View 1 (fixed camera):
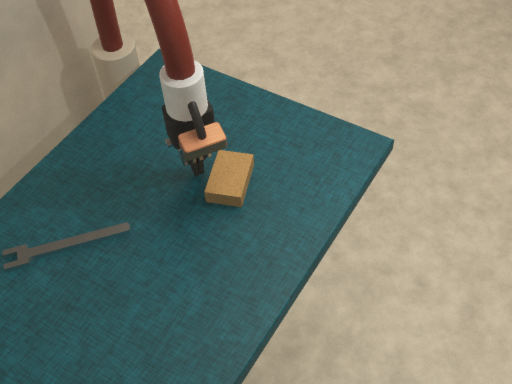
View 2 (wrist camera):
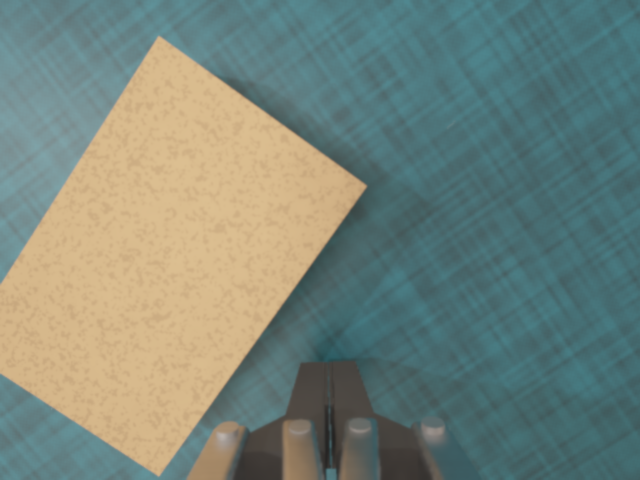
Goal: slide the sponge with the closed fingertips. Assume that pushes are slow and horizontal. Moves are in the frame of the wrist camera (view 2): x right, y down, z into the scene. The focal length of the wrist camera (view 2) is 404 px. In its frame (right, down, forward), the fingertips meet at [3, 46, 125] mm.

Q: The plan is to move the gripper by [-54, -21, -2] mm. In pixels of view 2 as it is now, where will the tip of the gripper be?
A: [152, 321]

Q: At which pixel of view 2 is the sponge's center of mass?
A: [177, 260]

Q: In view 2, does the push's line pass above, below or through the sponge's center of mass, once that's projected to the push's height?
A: Below it

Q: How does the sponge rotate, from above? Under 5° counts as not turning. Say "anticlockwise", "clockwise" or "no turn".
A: clockwise
